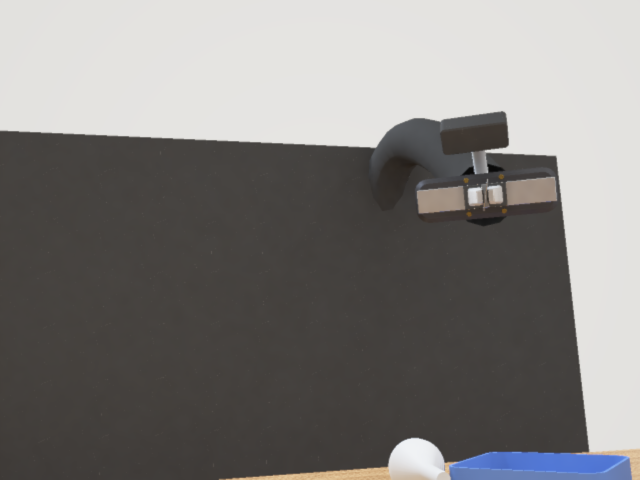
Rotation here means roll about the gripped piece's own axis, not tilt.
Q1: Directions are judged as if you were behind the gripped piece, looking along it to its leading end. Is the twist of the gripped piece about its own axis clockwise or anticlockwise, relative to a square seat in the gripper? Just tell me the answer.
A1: Anticlockwise
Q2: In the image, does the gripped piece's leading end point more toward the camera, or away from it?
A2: Toward
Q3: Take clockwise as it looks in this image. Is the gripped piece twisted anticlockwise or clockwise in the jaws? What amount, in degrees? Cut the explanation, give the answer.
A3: 12 degrees clockwise
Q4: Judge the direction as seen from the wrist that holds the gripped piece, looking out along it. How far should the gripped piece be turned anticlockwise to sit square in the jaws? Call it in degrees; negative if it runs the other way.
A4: -12
